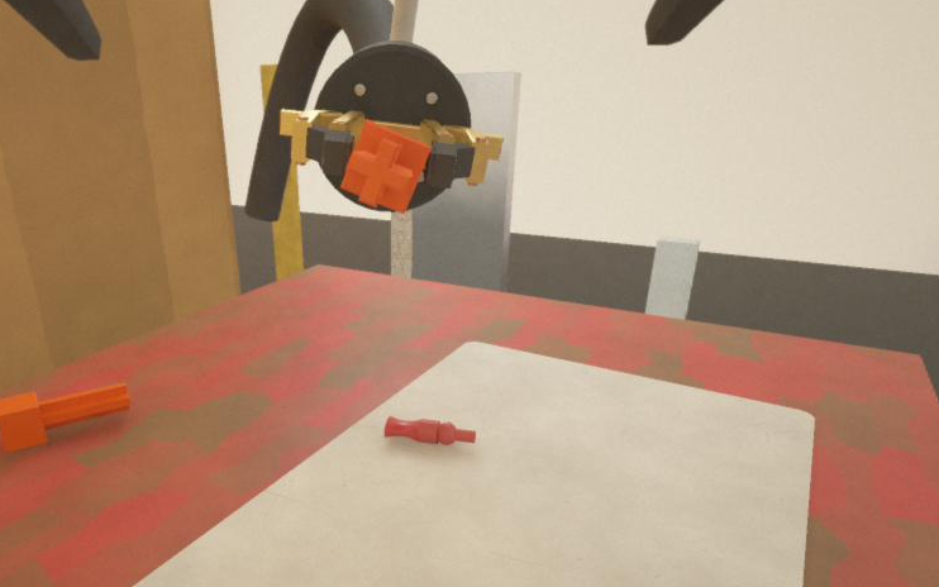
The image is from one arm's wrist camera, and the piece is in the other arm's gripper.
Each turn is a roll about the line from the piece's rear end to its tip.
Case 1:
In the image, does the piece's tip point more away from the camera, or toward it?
toward

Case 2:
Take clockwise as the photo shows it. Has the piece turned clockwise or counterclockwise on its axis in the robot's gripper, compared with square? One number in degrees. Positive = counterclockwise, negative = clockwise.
-15
